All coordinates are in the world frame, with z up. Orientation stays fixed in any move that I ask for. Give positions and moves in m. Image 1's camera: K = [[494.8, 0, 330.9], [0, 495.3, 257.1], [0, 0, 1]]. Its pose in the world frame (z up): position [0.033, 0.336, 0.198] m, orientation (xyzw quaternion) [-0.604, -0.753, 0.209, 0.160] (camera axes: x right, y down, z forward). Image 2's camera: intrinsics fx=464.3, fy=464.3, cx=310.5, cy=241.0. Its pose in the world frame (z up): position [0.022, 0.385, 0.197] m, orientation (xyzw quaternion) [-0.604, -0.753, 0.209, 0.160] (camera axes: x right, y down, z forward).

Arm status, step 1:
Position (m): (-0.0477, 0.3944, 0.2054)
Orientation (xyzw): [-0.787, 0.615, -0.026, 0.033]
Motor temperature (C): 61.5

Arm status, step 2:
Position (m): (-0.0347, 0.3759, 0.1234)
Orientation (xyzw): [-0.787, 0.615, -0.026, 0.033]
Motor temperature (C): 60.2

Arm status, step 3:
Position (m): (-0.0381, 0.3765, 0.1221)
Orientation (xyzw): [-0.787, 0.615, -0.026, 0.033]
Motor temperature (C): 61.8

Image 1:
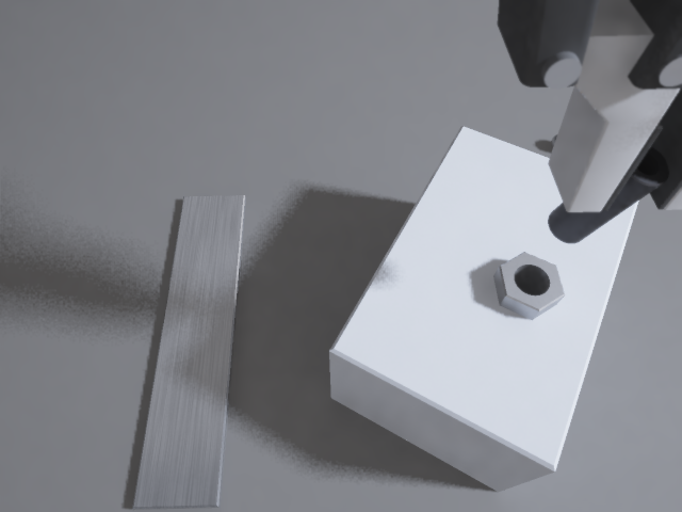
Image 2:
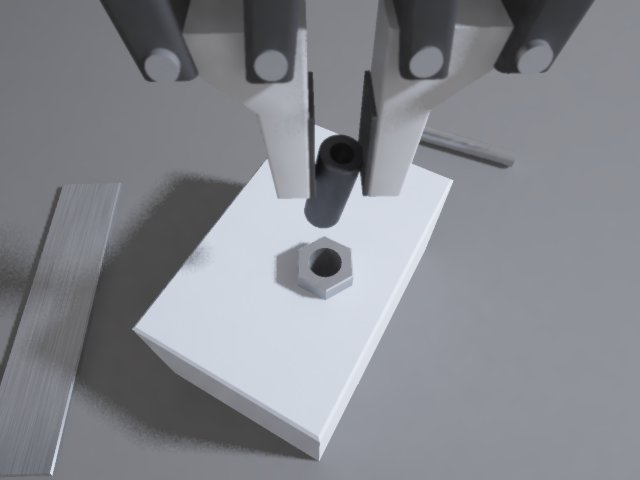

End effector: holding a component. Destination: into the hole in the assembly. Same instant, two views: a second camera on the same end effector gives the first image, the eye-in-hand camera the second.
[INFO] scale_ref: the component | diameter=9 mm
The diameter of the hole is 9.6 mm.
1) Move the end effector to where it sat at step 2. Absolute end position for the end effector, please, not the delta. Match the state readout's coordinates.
(-0.0347, 0.3759, 0.1234)
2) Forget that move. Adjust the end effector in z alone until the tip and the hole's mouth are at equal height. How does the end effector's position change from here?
(0.0000, 0.0000, -0.0263)
